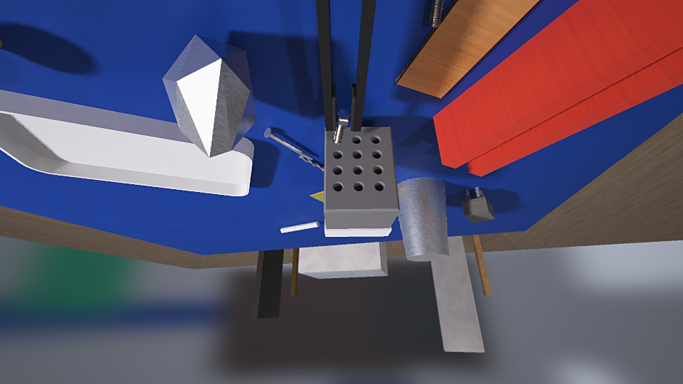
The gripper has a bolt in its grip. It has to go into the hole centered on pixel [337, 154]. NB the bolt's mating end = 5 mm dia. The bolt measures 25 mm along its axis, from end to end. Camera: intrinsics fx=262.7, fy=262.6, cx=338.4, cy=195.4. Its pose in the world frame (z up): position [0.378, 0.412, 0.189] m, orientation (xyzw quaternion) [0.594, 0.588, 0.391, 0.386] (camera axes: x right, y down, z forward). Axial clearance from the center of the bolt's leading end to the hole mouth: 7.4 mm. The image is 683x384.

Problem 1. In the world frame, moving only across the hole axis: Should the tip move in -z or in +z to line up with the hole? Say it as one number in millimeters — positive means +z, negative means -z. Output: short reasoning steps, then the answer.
Move right ≈ 0.0 mm, along [0.00, 1.00, 0.00]
Move away from the camera ≈ -5.4 mm, along [0.00, 0.00, -1.00]
z: 0.0 × 0.0 + -5.4 × -1.0 = 5.4 mm
Answer: +5.4

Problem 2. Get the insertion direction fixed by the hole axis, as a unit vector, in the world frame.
[1.00, 0.00, 0.00]

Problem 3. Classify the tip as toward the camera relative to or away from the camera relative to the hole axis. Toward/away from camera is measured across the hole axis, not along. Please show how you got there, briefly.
Tip at (337, 140), hole at (337, 154)
Gap along the axis ≈ 7.4 mm
Pushed straight in, it lands at (337, 147)
Its miss has a component of 7.1 px away from the camera
Scale that way ≈ 1.33 px/mm
Offset = 7.1 / 1.33 = 5.3 mm
Answer: away

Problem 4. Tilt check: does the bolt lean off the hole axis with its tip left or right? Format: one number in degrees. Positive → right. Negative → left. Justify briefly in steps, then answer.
Tip at (337, 140)
20 mm back along its center line: (342, 120)
If it were straight, that would be at (337, 119)
The difference has a component of 5.2 px right
At about 1.82 px/mm, that's 5.2 / 1.82 = 2.9 mm
Its back end leans asin(2.9 / 20) = 8° that way, so its tip points left
Answer: -8

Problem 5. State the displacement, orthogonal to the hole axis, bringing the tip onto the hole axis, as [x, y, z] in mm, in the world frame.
[0.0, 0.0, 5.4]

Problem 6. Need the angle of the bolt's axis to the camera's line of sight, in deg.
34

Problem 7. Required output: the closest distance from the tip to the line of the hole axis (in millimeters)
5.4
